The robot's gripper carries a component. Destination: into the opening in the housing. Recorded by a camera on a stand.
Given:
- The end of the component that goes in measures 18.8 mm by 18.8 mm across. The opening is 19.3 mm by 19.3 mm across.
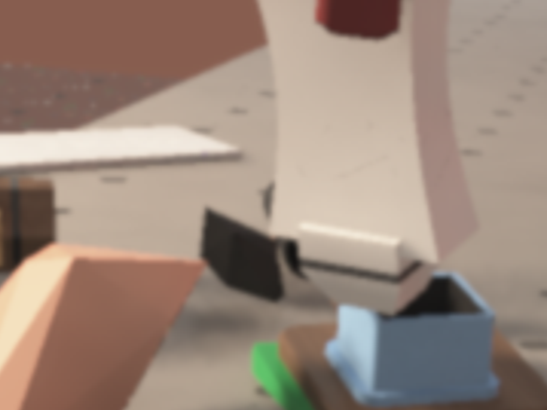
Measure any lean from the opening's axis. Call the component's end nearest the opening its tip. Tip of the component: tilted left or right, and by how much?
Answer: Right by 8°

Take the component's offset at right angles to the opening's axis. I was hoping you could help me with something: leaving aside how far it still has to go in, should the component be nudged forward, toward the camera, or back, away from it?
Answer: back

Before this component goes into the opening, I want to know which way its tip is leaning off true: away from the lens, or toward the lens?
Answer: Away from the lens

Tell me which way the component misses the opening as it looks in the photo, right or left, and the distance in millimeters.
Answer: Left, 6.5 millimeters
